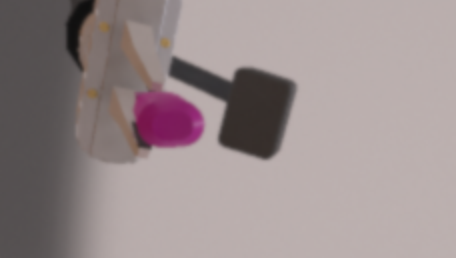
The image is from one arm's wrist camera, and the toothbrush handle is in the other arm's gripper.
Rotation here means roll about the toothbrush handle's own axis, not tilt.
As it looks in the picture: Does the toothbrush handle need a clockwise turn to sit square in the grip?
yes
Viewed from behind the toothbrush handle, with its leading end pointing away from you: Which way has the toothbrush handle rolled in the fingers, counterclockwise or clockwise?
clockwise
